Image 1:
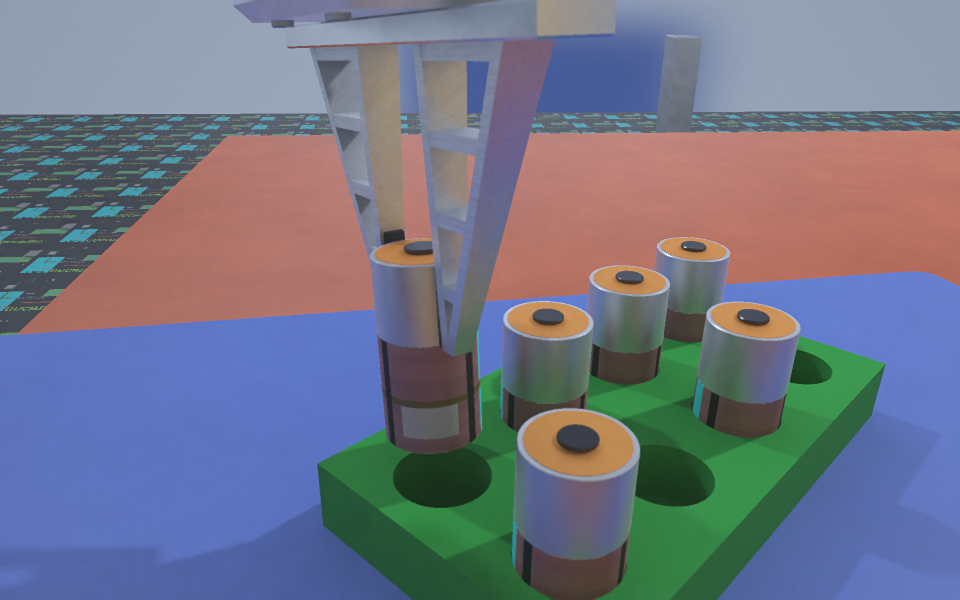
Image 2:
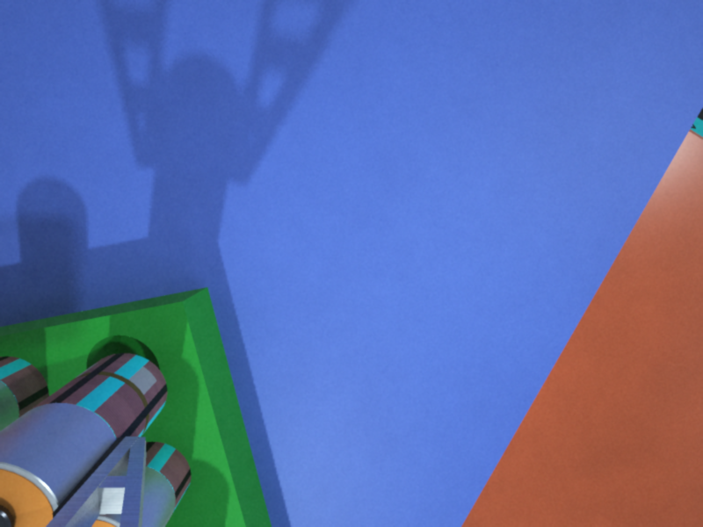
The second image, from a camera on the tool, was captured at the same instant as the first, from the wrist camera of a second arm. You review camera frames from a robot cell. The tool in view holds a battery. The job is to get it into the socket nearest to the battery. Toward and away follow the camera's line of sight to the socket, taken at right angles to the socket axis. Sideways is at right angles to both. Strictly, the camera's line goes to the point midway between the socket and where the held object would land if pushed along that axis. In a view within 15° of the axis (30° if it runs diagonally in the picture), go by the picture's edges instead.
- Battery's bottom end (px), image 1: (434, 428)
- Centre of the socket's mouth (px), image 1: (442, 474)
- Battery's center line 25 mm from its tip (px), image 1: (428, 343)
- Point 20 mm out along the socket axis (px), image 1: (441, 410)
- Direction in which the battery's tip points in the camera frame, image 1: [0.04, 0.94, 0.34]
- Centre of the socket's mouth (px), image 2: (123, 370)
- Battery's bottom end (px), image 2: (127, 389)
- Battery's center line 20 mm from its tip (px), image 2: (88, 426)
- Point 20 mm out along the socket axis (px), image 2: (81, 400)
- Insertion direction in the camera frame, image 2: [0.01, -0.17, 0.99]
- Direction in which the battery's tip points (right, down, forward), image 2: [-0.08, -0.17, 0.98]
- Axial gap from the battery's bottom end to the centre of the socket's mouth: 9.6 mm
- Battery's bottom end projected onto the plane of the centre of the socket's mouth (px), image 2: (144, 375)
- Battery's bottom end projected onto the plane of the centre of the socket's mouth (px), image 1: (434, 458)

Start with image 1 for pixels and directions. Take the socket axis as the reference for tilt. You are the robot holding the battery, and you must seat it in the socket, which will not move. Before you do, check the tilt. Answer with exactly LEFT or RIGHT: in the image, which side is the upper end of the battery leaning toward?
LEFT

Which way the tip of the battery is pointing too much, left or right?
It points too much to the right.

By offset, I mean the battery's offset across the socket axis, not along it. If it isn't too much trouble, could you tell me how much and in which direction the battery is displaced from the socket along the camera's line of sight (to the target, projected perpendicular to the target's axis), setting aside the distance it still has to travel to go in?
7.3 mm away from the camera

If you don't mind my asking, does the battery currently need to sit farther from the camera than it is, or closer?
closer

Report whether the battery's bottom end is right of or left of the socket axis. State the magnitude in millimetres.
2.1 mm left

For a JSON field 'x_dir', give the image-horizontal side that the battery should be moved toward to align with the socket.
right

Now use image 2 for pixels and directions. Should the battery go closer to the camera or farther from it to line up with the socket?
Farther

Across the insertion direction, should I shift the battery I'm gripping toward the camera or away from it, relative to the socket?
I should shift it away from the camera.
